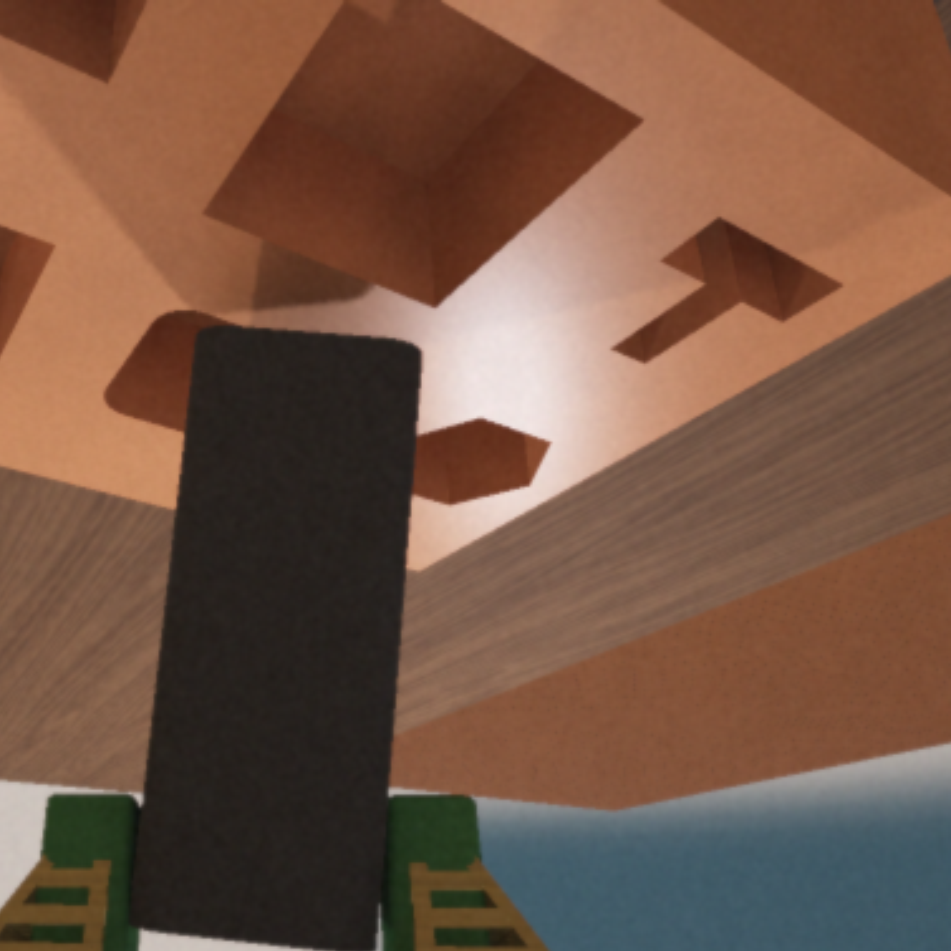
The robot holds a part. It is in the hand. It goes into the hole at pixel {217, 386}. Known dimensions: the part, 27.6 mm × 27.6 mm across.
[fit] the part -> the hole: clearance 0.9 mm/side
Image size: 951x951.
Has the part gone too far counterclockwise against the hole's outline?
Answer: Yes
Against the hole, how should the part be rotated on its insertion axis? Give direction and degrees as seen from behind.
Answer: Clockwise 30°
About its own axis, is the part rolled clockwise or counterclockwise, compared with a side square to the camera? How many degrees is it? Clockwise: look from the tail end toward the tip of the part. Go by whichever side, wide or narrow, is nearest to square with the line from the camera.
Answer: 1 degree counterclockwise
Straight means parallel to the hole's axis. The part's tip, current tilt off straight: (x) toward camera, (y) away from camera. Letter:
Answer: x
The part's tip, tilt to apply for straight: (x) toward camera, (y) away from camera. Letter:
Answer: y
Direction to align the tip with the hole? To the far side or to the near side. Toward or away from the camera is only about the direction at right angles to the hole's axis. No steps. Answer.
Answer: far side
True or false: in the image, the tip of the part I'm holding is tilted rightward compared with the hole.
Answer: True
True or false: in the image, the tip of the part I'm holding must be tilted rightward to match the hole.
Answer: False
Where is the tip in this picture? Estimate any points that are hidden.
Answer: [307, 377]
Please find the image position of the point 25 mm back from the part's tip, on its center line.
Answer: [289, 565]
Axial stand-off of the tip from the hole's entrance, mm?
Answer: 11.6 mm
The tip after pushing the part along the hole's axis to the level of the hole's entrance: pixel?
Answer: [306, 304]
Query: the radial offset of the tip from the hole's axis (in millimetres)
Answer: 23.2
